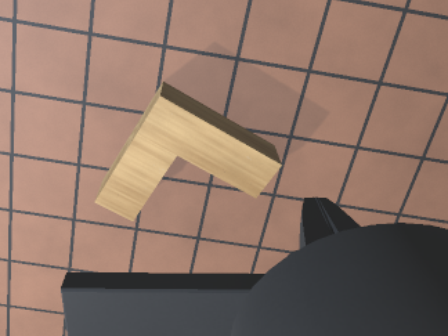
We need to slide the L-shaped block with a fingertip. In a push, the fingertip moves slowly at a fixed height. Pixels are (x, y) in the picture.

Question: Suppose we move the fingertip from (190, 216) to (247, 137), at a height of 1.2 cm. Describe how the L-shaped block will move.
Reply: It slides, and turns counterclockwise by about 30° (seen from above).

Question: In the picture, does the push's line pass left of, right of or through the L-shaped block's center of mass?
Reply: Right of it

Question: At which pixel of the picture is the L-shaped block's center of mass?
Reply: (180, 151)

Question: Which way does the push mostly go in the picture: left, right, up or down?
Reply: up
